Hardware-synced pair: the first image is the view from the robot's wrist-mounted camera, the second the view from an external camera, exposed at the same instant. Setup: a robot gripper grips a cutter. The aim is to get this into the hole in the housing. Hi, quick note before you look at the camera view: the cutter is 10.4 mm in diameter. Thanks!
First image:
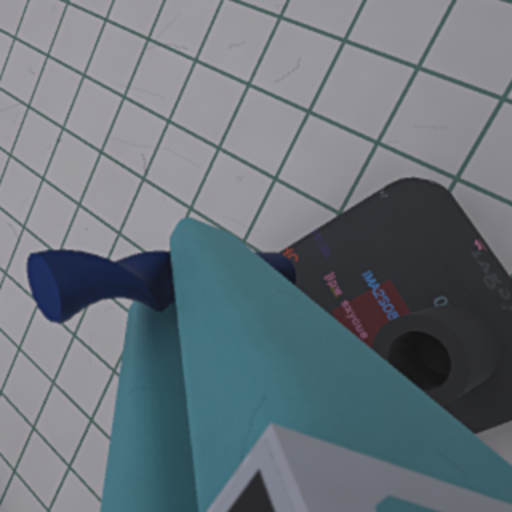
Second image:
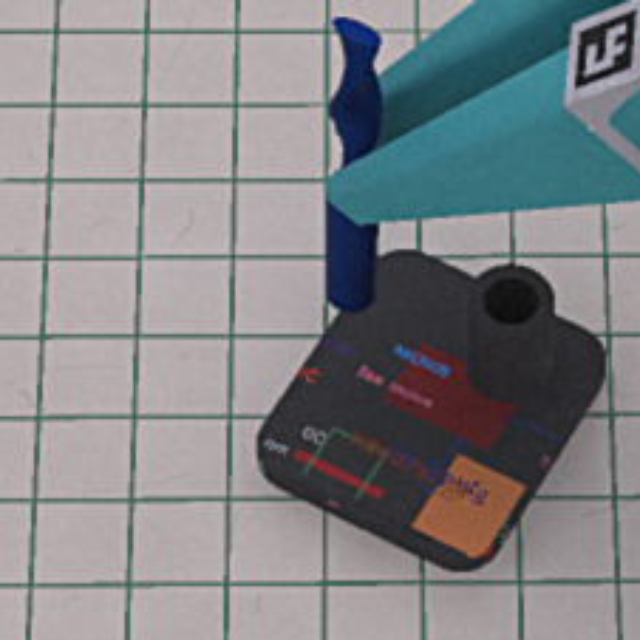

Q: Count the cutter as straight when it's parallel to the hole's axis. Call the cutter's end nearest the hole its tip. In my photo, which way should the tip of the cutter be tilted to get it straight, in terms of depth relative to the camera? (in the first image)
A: Toward the camera
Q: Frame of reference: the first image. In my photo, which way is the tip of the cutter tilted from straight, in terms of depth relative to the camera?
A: Away from the camera
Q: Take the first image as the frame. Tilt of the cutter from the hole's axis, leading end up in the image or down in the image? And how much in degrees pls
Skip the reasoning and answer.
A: Down, 1°
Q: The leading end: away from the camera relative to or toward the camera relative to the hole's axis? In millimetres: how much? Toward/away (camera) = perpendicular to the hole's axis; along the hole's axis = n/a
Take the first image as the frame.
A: Away, 22.5 mm
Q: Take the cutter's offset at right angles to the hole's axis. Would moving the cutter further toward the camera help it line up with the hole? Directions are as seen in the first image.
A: Yes
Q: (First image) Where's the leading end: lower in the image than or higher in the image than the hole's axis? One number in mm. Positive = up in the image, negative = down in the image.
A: 23.1
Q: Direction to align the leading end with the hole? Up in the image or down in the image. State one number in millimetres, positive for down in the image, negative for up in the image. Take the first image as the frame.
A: 23.1
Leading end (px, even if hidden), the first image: (275,275)
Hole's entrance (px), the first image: (418,360)
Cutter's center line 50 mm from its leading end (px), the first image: (153,281)
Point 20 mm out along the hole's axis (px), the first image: (383,376)
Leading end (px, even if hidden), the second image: (350,295)
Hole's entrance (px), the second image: (511,301)
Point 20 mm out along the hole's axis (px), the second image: (513,243)
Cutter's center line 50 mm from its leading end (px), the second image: (354,132)
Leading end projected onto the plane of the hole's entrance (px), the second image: (351,303)
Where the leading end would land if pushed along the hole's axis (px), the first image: (280,274)
